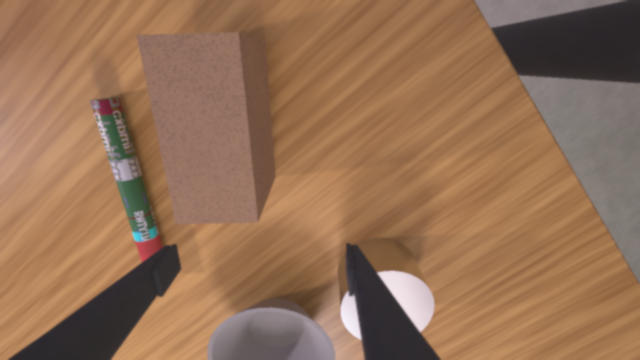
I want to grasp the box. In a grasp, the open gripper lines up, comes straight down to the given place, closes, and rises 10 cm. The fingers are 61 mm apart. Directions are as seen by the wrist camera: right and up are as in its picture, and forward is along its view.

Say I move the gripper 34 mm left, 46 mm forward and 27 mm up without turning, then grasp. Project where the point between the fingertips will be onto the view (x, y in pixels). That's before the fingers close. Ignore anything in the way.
(212, 182)

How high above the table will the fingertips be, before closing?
61 mm

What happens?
It's held firmly, and lifts cleanly.
